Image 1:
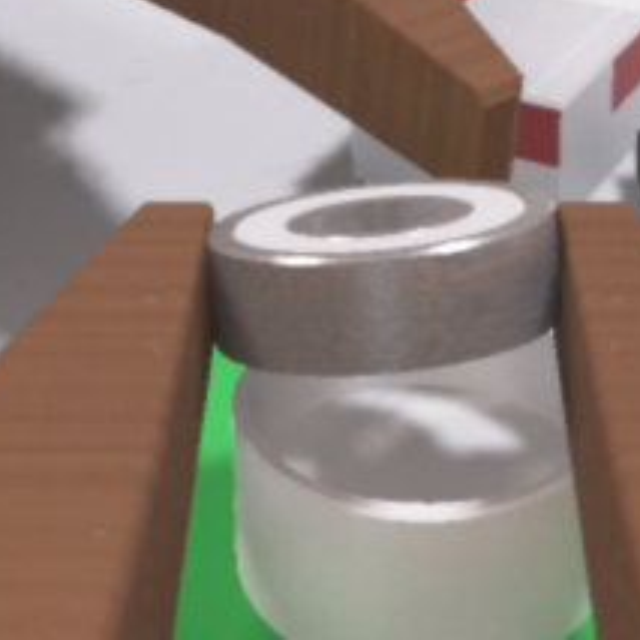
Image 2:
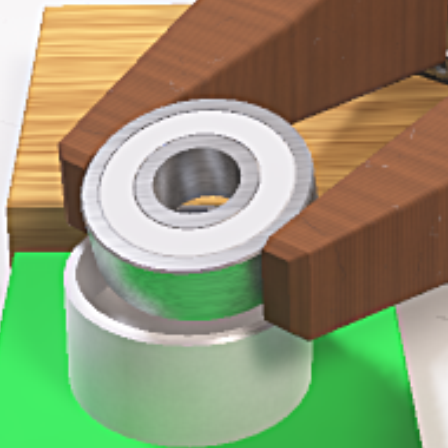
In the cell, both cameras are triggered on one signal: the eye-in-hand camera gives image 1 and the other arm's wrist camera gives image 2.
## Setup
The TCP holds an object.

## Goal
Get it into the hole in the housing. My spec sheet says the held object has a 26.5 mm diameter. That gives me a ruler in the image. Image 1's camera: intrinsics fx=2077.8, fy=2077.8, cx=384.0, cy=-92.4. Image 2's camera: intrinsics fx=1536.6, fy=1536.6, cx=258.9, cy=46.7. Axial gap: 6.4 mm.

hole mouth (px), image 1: (423, 394)
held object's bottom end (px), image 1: (389, 324)
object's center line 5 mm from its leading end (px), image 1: (383, 259)
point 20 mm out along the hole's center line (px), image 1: (424, 164)
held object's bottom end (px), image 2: (206, 228)
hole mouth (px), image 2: (189, 267)
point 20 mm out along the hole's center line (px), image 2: (187, 118)
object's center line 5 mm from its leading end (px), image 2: (200, 199)
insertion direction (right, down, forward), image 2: [-0.01, 0.90, 0.43]
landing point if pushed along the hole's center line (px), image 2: (207, 275)
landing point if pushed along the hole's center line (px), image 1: (389, 395)
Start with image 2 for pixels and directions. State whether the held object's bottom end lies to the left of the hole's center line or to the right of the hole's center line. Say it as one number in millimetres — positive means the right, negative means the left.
2
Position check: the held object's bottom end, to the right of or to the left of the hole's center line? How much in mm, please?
2 mm right
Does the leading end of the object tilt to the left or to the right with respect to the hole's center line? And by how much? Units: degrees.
8° right
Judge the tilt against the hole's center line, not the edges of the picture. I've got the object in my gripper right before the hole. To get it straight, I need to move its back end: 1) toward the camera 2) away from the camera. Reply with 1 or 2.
2
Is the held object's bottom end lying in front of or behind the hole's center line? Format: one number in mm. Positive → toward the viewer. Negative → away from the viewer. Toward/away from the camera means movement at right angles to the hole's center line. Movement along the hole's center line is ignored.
2
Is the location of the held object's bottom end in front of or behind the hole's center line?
in front
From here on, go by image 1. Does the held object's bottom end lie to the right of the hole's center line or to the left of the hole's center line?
left
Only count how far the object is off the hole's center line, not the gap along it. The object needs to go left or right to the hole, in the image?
Right
